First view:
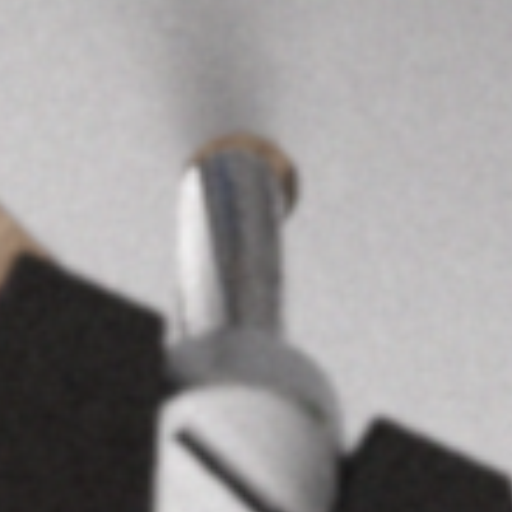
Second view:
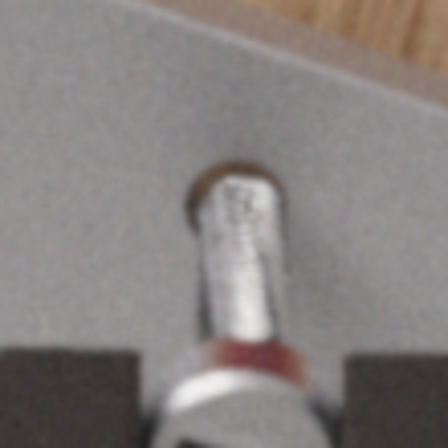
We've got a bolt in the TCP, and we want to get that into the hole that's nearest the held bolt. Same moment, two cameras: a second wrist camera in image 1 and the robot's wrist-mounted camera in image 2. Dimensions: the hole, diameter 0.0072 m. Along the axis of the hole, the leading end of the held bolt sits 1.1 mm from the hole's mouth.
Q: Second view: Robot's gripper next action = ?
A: Shift the bolt 1 mm left. Then push it straight in.
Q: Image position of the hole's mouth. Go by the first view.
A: (240, 187)
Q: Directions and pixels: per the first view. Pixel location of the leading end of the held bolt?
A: (233, 191)
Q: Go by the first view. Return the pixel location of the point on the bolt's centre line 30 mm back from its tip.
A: (231, 463)
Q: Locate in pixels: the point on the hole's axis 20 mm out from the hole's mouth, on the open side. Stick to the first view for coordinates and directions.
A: (240, 354)
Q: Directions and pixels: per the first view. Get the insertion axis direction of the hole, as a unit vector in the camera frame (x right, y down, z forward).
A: [0.00, -0.38, 0.92]
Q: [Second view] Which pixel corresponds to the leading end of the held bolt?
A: (243, 214)
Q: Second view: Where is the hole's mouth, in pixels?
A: (236, 207)
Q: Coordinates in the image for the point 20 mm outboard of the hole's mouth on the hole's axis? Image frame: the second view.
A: (234, 354)
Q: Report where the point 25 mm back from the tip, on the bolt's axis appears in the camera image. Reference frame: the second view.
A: (241, 407)
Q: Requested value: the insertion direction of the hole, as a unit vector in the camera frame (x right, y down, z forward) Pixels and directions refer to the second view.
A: [0.00, -0.38, 0.92]
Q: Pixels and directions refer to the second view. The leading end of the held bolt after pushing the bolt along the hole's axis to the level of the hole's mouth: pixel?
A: (243, 207)
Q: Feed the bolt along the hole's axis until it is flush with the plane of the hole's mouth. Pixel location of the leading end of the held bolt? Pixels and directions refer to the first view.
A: (233, 183)
